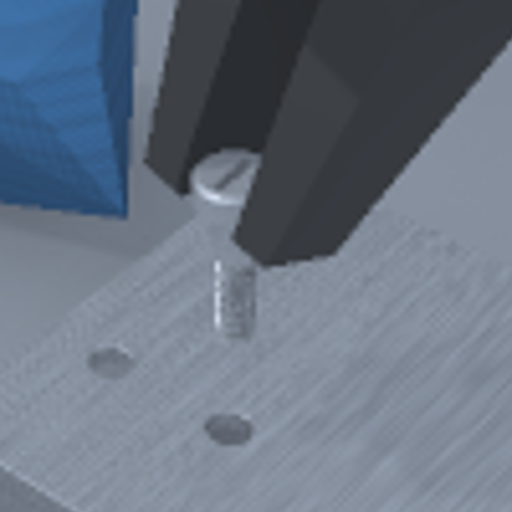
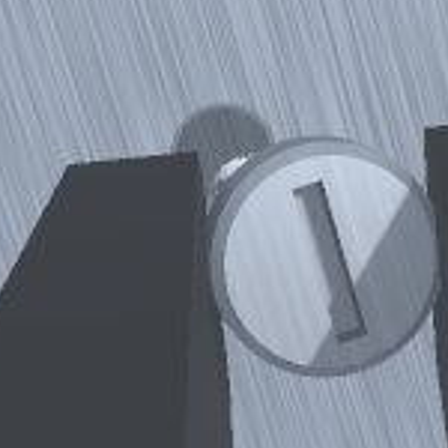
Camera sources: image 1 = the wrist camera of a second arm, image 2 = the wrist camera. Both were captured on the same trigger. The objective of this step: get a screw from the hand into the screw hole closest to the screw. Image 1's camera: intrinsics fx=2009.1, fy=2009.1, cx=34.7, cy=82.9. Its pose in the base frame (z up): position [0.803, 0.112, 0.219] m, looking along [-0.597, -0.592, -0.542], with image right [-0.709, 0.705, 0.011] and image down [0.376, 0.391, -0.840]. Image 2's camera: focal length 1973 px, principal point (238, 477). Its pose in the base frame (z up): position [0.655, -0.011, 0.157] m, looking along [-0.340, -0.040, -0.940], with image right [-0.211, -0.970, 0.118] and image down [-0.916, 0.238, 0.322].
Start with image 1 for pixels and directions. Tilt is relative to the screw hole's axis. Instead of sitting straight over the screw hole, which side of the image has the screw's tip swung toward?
Right
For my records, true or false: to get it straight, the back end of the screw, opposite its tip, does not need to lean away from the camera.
False
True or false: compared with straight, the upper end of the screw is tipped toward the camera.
True
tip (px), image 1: (235, 329)
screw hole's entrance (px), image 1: (229, 427)
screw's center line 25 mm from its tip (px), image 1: (234, 188)
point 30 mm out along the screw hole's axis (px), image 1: (243, 263)
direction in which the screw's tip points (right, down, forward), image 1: [0.06, 0.82, 0.57]
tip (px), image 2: (254, 200)
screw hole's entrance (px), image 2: (223, 157)
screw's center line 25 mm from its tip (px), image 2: (321, 256)
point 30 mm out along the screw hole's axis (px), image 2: (283, 248)
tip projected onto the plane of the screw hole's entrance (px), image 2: (221, 150)
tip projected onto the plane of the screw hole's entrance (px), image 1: (227, 429)
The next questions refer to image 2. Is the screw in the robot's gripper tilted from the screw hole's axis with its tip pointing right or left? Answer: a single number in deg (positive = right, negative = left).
0
